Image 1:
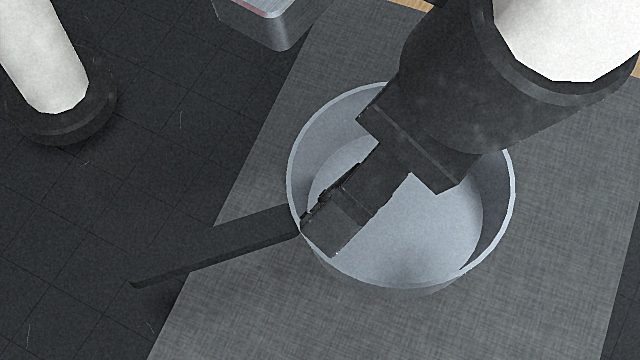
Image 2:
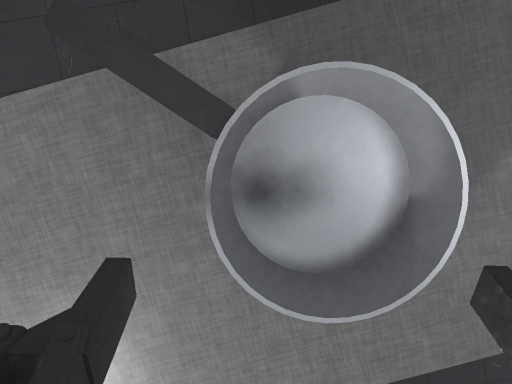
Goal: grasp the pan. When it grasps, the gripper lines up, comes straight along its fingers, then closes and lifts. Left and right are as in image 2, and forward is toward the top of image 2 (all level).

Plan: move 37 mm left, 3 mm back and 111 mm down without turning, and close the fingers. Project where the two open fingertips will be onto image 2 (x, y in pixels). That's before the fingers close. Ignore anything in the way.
[126, 216] and [305, 220]

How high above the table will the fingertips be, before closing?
67 mm

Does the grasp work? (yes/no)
no

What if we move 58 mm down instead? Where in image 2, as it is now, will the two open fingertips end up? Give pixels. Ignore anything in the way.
[171, 232] and [403, 237]

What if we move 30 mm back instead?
[138, 369] and [469, 374]

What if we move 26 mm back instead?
[137, 357] and [470, 362]
